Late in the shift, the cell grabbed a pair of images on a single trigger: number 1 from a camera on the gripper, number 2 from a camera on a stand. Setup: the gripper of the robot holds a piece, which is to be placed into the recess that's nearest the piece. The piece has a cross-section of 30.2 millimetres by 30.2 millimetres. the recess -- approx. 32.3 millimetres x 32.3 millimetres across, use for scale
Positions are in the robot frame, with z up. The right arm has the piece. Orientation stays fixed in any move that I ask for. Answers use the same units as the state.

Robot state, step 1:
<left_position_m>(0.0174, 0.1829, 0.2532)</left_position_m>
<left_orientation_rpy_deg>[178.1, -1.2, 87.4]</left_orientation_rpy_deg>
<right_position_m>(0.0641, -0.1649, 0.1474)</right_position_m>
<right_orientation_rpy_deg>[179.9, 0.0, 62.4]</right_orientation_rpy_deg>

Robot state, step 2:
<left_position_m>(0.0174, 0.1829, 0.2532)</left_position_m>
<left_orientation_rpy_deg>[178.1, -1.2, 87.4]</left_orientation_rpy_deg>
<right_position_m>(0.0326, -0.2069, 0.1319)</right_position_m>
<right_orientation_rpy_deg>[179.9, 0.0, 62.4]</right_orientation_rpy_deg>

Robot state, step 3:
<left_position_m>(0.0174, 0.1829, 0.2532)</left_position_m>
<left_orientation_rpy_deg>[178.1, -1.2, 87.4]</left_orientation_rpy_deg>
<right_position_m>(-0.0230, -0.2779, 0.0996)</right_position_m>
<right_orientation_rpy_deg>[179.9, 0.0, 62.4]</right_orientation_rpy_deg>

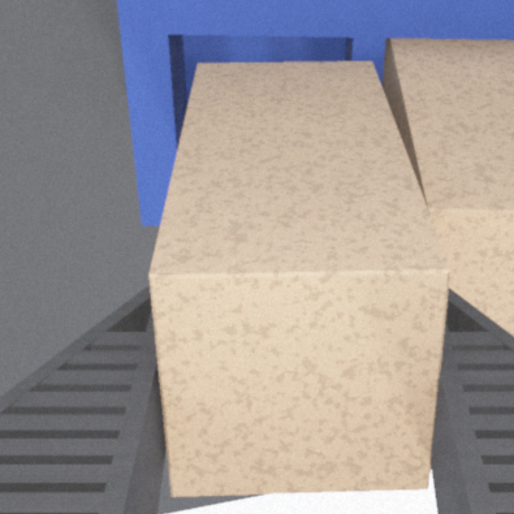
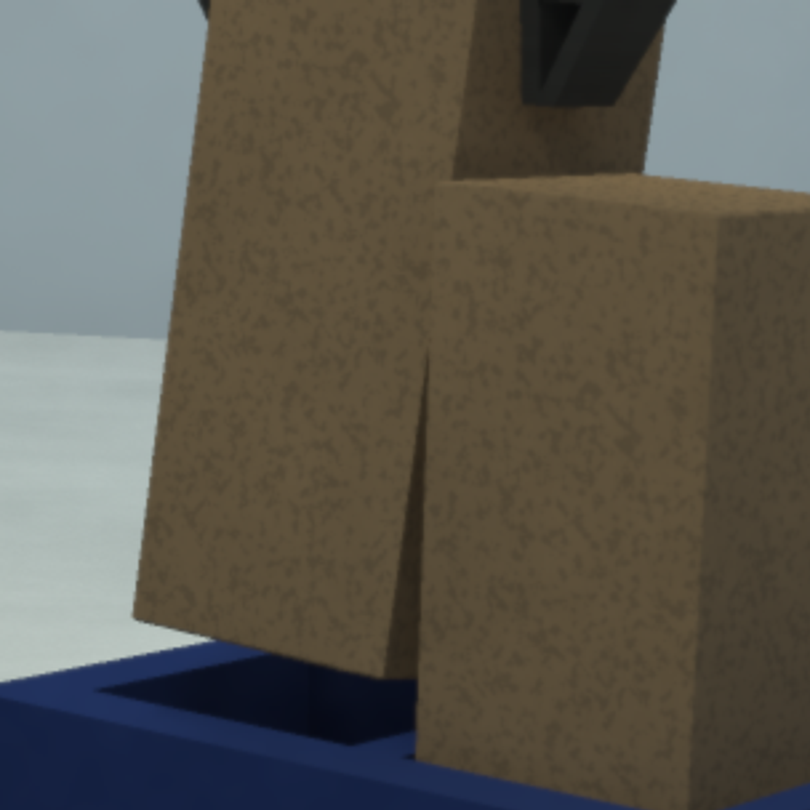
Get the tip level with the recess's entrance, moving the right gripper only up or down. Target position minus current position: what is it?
(0.0000, 0.0000, -0.0055)
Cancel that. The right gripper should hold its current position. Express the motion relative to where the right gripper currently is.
(0.0000, 0.0000, 0.0000)
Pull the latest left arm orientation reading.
[178.1, -1.2, 87.4]
